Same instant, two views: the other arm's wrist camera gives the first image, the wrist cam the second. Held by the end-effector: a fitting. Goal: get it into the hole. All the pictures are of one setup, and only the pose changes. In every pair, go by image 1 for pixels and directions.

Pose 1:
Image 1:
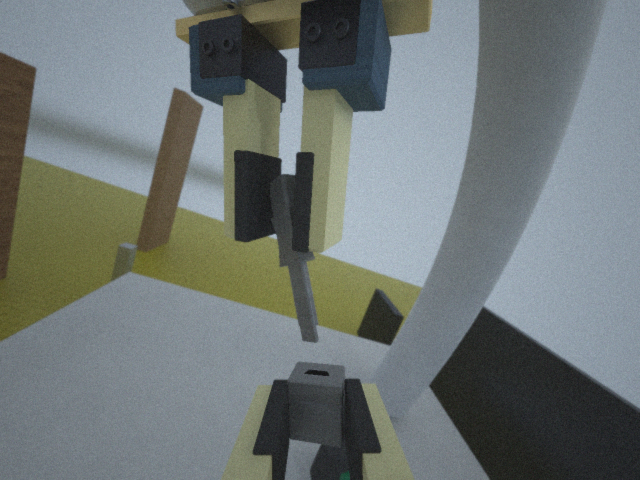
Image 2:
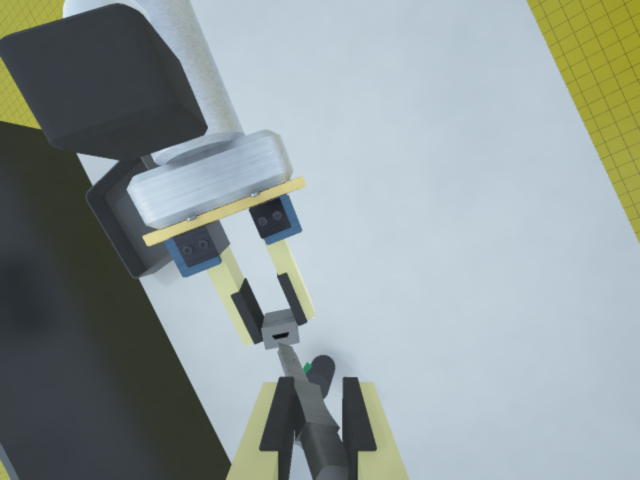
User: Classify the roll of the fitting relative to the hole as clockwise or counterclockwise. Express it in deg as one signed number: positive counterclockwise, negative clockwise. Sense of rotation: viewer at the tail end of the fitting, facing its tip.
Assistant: -39
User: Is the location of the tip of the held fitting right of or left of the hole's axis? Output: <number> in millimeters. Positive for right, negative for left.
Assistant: -2.0

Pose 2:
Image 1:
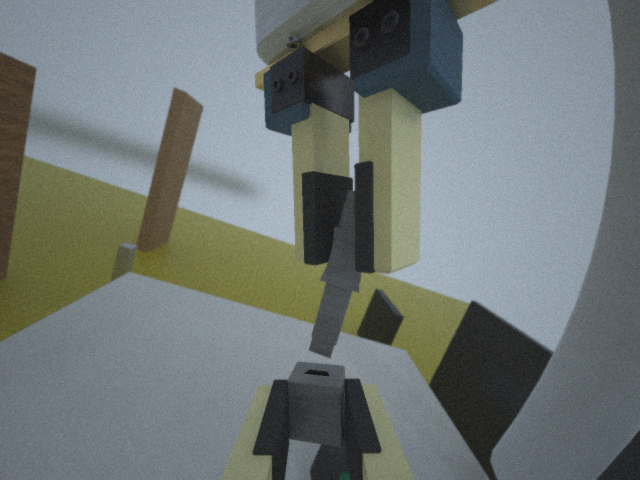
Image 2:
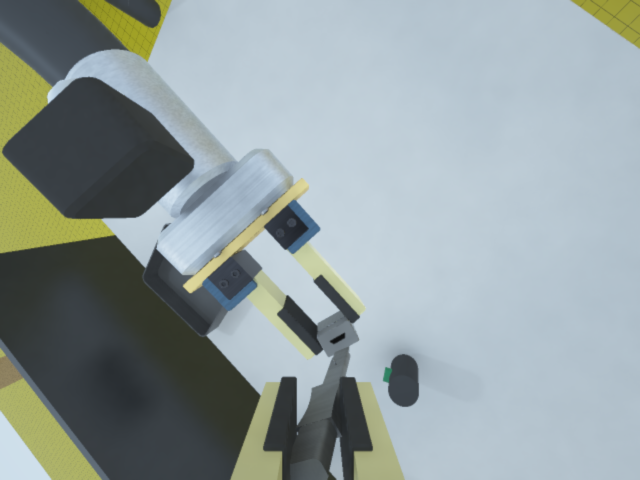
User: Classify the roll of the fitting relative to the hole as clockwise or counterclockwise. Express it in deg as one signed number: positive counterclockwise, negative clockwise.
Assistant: 0
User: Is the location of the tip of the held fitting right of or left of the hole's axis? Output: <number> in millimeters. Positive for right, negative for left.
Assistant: 1.2

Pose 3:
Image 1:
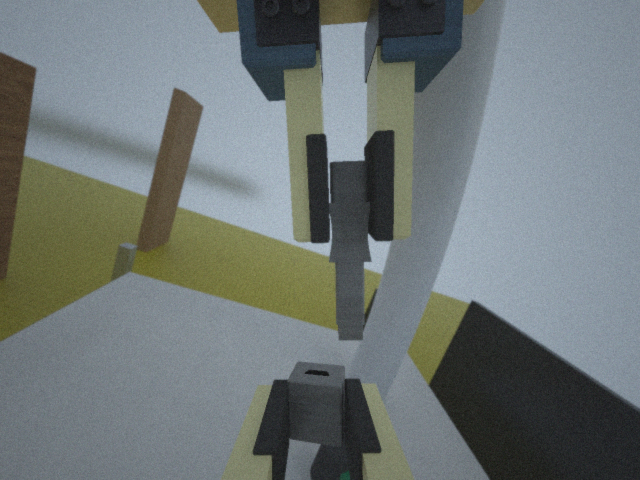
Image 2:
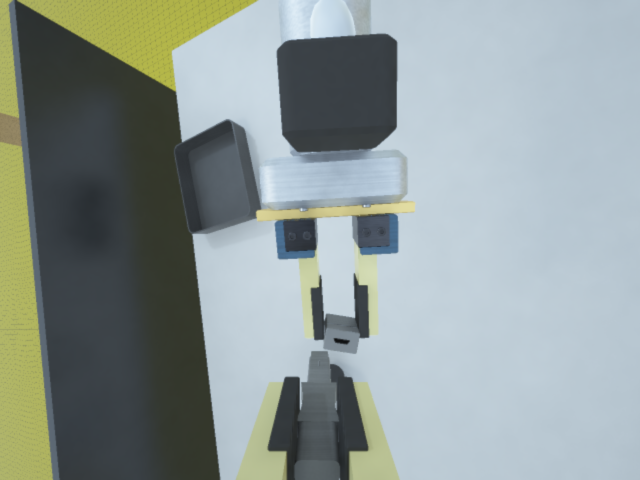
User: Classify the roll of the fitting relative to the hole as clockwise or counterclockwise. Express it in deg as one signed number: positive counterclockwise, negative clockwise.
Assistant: 9
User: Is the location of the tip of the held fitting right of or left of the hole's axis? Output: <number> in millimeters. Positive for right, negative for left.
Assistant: 12.7

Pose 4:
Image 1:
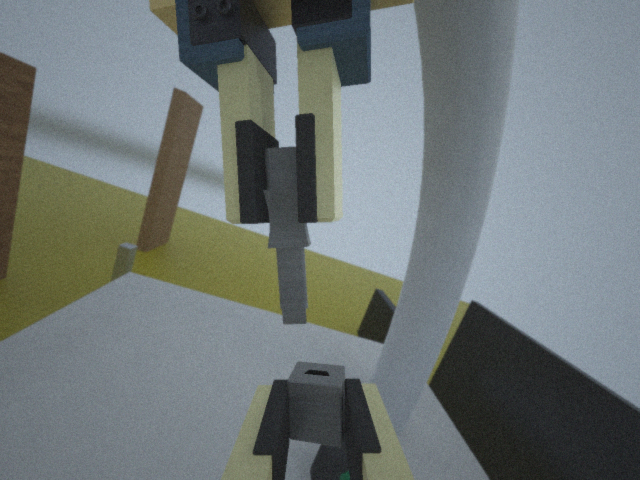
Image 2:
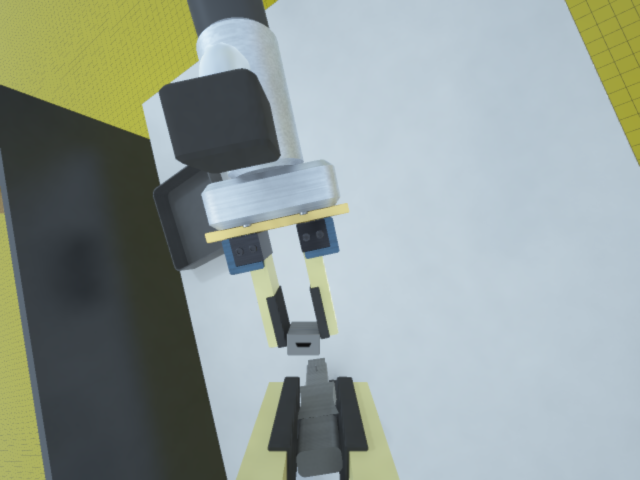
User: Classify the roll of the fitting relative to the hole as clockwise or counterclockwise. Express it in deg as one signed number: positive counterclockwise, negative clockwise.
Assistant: 8
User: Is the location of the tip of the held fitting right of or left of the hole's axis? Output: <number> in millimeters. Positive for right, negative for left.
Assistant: -7.8
